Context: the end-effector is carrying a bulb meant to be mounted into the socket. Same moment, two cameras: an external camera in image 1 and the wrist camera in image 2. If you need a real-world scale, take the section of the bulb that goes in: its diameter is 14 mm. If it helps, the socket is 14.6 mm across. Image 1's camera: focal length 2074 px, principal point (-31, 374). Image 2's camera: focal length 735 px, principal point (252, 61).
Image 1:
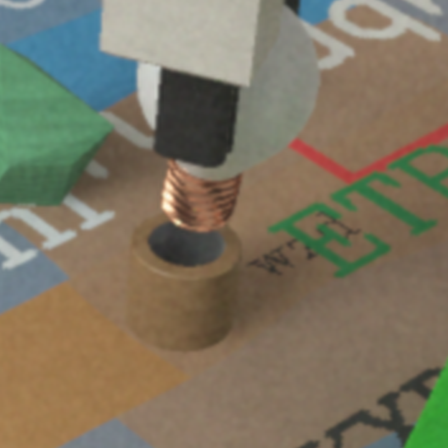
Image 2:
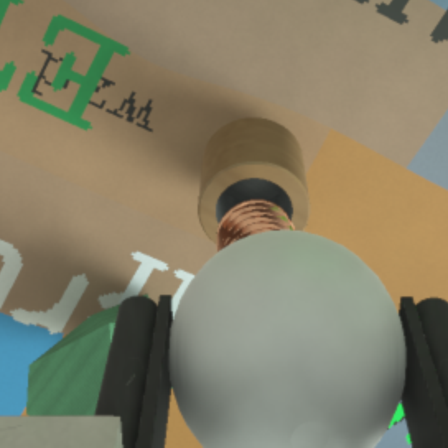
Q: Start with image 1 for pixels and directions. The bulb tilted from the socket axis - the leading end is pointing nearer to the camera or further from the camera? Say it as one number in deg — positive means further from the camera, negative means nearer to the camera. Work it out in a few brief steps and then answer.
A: Leading end at (197, 206)
10 mm back along its center line: (206, 168)
If it were straight, that would be at (201, 162)
The difference has a component of 4.7 px nearer to the camera
At about 3.17 px/mm, that's 4.7 / 3.17 = 1.5 mm
Its rear end leans asin(1.5 / 10) = 9° that way, so its leading end points further from the camera
Answer: +9
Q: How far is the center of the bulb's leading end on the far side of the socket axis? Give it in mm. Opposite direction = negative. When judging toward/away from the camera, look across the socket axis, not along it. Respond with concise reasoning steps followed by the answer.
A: Image 1: leading end at (197, 206), socket at (186, 243)
Image 2: leading end at (254, 234), socket at (254, 211)
Let g be the gap along the axis, d the offset away from image 1's camera, and s the offset to the right in image 1
s ≈ 1.3 mm
In image 1 it looks 6.9 mm out along the axis: 0.8 g + 0.61 d = 6.9
In image 2 it looks 0.0 mm across the axis (right is positive): -0.97 d - 0.23 s = 0.0
Solving: g = 8.9 mm, d = -0.3 mm
Answer: -0.3
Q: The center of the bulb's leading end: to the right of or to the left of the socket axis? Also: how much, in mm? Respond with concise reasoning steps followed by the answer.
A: Leading end at (197, 206), socket at (186, 243)
Gap along the axis ≈ 8.9 mm
Pushed straight in, it lands at (193, 244)
Its miss has a component of 7.0 px to the right
Scale that way ≈ 5.31 px/mm
Offset = 7.0 / 5.31 = 1.3 mm
Answer: 1.3 mm right
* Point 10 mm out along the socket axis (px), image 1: (190, 200)
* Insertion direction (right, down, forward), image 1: [-0.01, 0.75, 0.66]
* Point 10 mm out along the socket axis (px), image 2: (254, 244)
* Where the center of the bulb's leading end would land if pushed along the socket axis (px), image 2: (253, 205)
